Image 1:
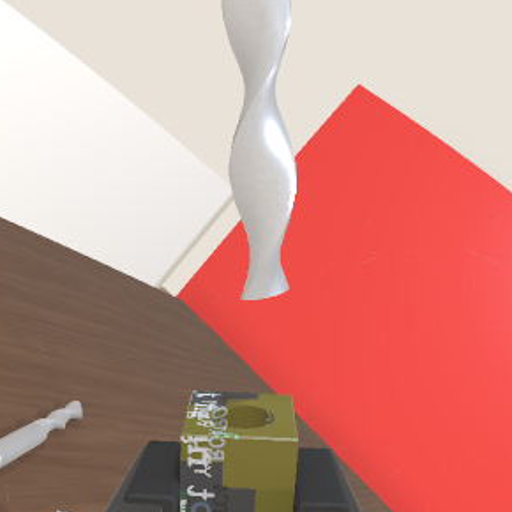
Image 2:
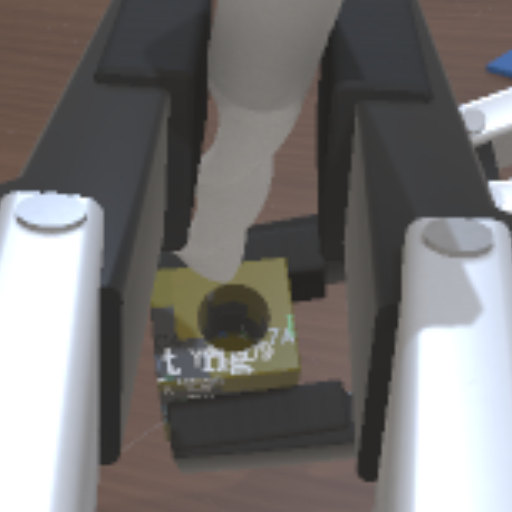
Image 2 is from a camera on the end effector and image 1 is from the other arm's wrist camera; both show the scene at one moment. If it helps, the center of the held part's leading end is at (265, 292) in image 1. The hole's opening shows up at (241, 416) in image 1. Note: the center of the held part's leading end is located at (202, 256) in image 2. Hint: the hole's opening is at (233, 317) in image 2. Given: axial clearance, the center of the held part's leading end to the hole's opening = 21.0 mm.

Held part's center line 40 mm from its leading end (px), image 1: (258, 55)
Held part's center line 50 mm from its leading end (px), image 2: (242, 122)
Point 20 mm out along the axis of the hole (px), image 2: (235, 276)
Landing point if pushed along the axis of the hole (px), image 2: (203, 301)
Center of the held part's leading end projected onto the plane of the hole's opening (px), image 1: (259, 408)

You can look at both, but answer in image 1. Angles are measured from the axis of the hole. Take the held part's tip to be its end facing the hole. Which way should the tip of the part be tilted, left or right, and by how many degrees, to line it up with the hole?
Left, 3 degrees

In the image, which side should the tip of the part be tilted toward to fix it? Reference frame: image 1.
Left

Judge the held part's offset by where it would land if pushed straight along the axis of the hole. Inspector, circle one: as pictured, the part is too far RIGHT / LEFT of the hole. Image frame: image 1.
Right

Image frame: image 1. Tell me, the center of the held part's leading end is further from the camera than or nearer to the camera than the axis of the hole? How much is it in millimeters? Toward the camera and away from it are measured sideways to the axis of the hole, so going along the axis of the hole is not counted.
Further, 5 mm

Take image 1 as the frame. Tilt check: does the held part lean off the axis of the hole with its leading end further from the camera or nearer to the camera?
Further

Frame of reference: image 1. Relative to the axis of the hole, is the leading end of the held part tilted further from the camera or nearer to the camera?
Further

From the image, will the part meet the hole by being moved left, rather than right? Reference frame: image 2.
No

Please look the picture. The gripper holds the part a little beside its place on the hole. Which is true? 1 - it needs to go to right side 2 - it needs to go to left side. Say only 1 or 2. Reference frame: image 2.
1

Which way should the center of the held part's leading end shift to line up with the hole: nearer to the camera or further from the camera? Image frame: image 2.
Nearer

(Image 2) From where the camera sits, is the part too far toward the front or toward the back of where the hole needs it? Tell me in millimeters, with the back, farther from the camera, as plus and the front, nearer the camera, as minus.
+3 mm
